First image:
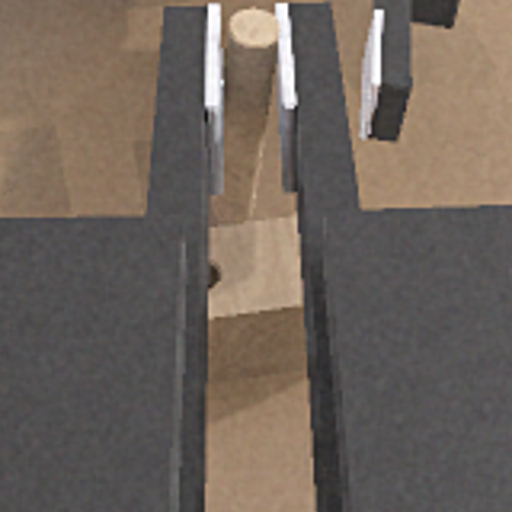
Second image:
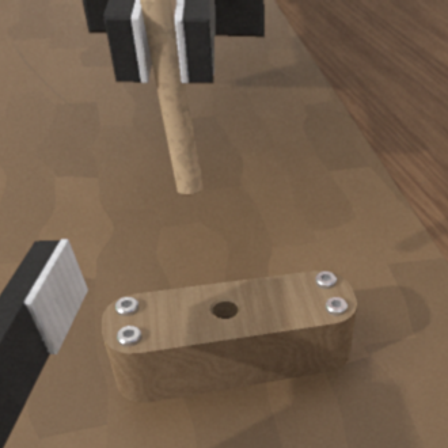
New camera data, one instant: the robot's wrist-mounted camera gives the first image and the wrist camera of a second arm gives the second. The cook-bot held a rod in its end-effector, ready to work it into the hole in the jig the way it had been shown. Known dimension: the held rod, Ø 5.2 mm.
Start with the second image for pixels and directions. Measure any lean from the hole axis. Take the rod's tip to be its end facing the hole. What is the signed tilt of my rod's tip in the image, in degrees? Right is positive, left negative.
4.4°

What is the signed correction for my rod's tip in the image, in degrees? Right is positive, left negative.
-4.4°

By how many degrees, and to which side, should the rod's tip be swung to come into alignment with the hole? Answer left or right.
4.4 degrees, left

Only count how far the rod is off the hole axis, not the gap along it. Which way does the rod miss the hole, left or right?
left

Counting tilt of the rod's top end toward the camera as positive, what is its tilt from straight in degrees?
-14.2°

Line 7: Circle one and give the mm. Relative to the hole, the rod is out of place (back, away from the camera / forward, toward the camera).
Back, away from the camera, 10.4 mm
